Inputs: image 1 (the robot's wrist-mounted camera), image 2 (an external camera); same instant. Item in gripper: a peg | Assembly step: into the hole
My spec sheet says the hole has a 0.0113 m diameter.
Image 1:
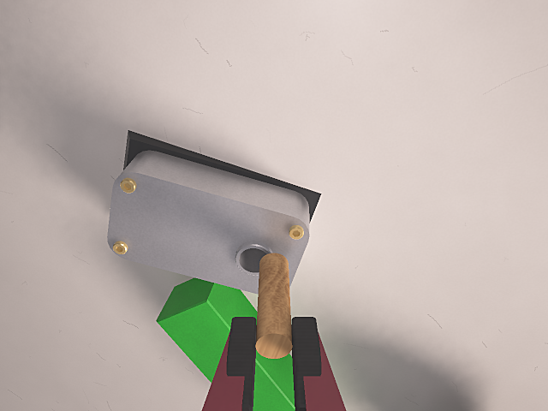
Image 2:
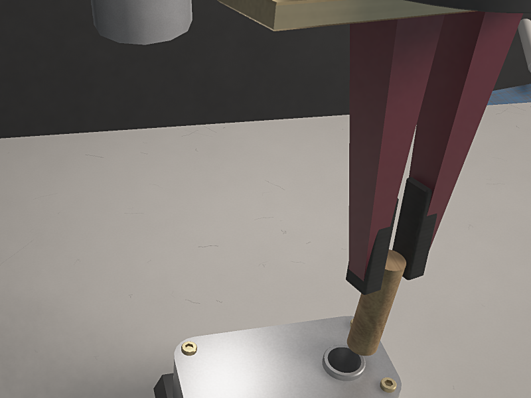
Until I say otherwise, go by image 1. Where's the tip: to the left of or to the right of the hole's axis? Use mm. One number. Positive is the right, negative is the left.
7.4
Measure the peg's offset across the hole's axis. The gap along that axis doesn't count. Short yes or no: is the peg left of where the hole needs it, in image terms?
No
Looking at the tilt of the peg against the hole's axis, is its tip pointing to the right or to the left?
left
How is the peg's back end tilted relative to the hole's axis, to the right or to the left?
right
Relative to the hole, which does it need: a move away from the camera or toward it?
away
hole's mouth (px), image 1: (254, 260)
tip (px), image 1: (274, 264)
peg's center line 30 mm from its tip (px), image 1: (274, 327)
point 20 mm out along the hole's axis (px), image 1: (247, 297)
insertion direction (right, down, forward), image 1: [0.06, -0.50, 0.86]
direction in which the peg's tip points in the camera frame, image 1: [0.00, -0.51, 0.86]
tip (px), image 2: (362, 344)
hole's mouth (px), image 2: (344, 359)
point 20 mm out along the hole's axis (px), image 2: (354, 317)
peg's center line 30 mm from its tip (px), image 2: (383, 277)
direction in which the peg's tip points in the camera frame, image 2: [-0.15, 0.81, 0.57]
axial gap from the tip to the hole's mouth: 3.0 mm
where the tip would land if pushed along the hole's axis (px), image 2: (360, 350)
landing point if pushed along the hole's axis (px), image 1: (274, 259)
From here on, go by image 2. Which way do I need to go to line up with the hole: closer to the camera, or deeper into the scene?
Closer to the camera.
